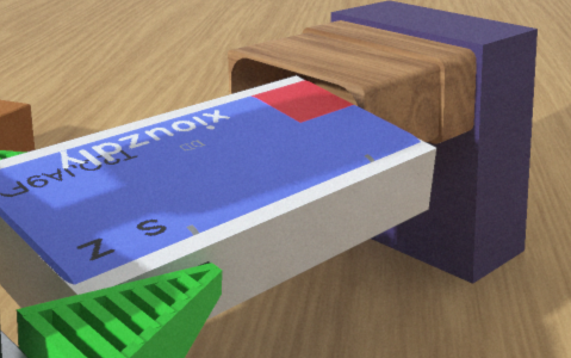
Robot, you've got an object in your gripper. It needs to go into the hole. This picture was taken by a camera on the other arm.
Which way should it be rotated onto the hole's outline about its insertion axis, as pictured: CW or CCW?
CCW
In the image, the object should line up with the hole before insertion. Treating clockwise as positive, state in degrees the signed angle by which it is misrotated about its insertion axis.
+8°
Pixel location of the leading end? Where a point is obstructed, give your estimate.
(357, 138)
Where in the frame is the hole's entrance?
(291, 105)
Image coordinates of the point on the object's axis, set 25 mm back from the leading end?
(297, 160)
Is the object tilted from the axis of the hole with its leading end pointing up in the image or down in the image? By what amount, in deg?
Up, 1 deg
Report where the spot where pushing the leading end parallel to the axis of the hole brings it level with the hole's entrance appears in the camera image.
(360, 137)
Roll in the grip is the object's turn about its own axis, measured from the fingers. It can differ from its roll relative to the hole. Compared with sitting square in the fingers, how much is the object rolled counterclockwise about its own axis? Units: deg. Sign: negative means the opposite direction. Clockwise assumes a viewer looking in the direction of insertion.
-2
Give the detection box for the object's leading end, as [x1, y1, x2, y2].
[293, 82, 431, 198]
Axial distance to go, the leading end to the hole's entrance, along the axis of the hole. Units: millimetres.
1.4 mm
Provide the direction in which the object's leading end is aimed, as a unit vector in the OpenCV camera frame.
[0.68, -0.20, 0.71]
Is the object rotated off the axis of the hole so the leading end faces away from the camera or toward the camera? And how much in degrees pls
Toward, 2 deg
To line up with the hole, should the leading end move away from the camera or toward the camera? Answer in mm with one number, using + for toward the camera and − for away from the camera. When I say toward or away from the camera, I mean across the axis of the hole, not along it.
-28.6
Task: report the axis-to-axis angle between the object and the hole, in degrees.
2 deg
